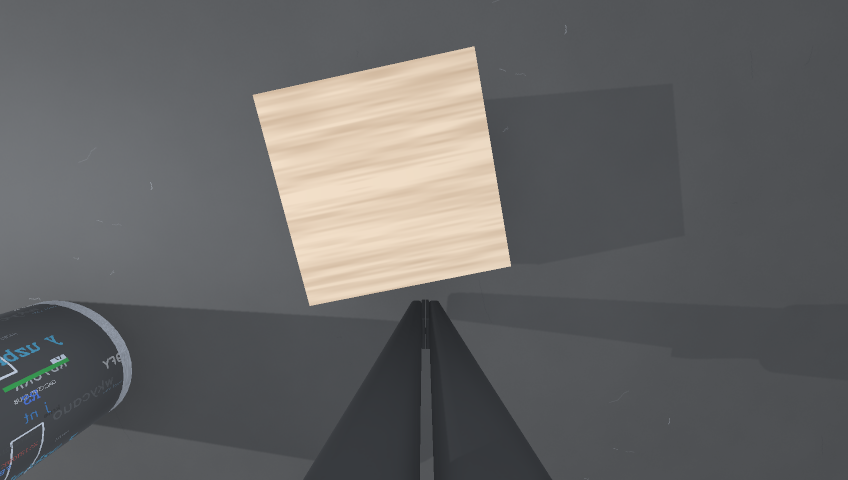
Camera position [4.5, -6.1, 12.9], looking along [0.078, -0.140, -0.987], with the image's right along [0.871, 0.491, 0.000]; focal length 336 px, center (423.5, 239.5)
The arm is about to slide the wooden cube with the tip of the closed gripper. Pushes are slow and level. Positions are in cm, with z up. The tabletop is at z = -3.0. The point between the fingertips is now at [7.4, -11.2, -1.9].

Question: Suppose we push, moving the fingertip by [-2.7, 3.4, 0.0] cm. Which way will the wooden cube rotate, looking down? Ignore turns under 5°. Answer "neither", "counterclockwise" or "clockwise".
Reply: neither
